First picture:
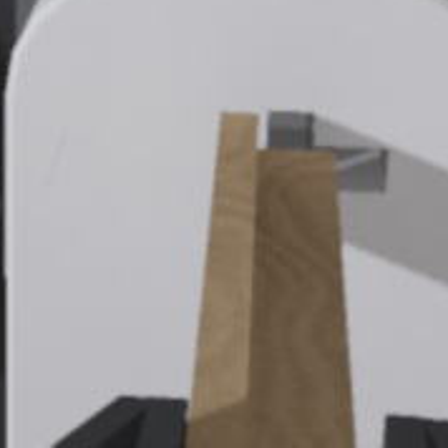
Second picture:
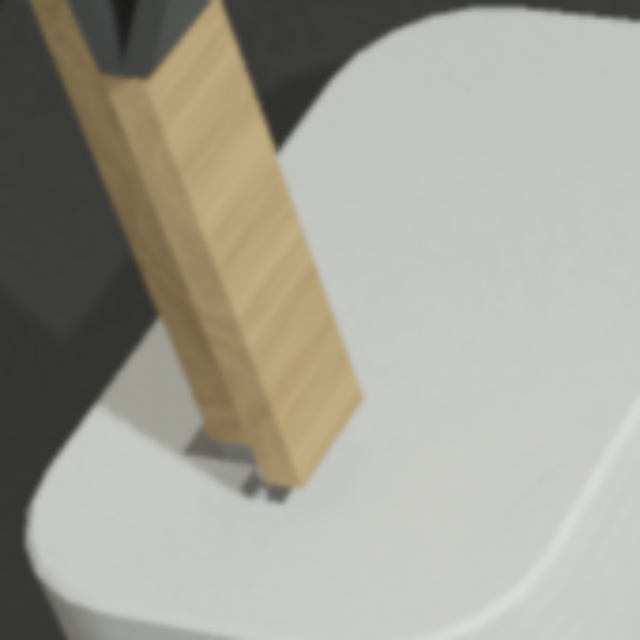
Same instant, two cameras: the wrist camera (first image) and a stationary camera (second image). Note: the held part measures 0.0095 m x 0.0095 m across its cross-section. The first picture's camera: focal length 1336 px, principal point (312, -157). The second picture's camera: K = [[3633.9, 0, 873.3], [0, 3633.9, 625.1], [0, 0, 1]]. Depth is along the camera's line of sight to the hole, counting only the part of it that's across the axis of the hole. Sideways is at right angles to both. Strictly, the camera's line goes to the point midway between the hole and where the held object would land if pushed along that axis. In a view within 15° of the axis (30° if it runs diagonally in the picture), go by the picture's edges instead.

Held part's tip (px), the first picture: (275, 163)
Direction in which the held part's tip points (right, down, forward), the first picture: [-0.02, -0.26, 0.97]
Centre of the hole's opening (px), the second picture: (255, 444)
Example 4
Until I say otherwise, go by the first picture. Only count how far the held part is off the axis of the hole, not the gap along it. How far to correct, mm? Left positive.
-4.2 mm
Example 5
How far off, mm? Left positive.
4.2 mm
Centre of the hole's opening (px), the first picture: (326, 168)
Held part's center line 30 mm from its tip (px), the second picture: (151, 112)
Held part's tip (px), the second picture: (279, 439)
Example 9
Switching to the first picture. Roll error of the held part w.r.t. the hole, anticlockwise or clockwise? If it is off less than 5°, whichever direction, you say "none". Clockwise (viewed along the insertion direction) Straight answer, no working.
none
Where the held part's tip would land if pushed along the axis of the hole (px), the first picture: (276, 143)
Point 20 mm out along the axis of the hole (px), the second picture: (172, 237)
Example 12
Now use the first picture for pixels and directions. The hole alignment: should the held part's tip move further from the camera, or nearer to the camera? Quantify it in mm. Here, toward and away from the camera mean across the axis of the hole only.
Further, 2.5 mm
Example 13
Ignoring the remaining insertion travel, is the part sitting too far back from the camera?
No.
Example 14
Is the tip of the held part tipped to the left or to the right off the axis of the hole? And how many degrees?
0°
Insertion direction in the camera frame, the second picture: [0.16, 0.68, 0.71]
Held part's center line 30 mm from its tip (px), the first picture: (272, 405)
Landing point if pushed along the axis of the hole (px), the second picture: (292, 473)
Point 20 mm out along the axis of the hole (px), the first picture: (334, 308)
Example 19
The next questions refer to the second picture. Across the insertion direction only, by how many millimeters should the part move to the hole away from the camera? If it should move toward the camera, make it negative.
+4.6 mm
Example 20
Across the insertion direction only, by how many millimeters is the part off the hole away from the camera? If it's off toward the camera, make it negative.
-4.6 mm
